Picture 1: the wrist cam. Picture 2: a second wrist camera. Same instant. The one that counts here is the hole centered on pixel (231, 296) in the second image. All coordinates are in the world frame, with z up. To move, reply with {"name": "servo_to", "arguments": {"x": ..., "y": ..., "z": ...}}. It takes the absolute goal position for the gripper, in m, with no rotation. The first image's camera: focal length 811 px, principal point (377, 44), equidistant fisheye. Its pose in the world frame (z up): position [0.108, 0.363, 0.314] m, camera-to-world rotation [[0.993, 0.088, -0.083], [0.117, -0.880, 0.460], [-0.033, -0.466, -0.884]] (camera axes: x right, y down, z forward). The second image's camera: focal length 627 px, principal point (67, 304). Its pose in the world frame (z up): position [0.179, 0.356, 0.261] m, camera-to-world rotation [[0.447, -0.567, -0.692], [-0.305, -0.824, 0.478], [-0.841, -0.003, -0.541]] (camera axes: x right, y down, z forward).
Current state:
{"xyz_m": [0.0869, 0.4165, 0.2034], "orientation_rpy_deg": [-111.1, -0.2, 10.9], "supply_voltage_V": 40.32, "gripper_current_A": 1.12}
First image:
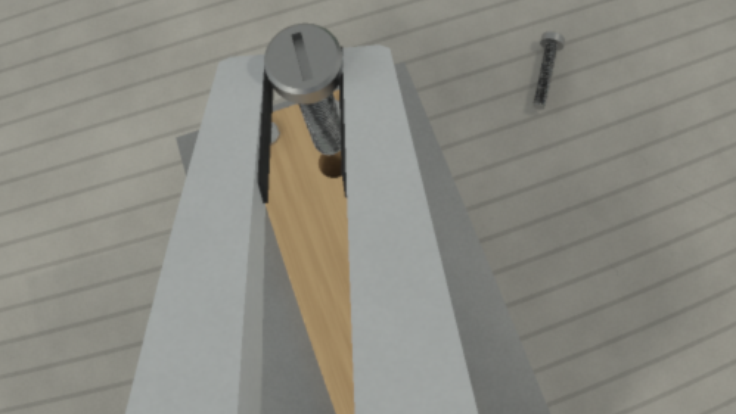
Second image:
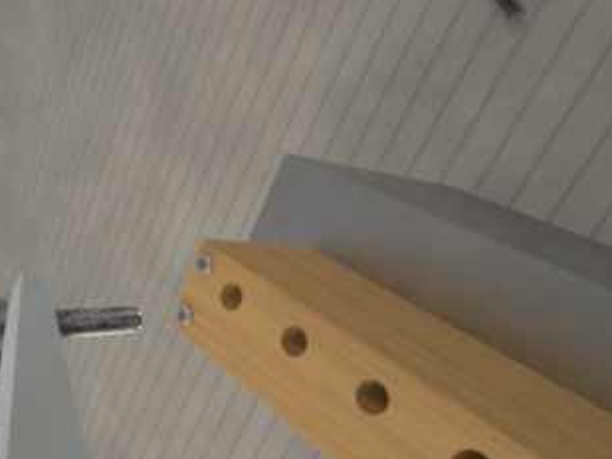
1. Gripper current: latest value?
1.12 A
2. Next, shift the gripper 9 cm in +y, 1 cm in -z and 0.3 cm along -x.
{"name": "servo_to", "arguments": {"x": 0.0839, "y": 0.5065, "z": 0.1934}}
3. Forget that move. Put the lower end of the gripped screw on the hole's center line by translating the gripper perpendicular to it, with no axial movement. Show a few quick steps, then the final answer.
Now at [0.0869, 0.4165, 0.2034]
Move by [-0.0036, 0.0091, 0.0000]
x: 0.0869 - 0.0036 = 0.0833
y: 0.4165 + 0.0091 = 0.4256
z: 0.2034 + 0.0000 = 0.2034
So: {"name": "servo_to", "arguments": {"x": 0.0833, "y": 0.4256, "z": 0.2034}}
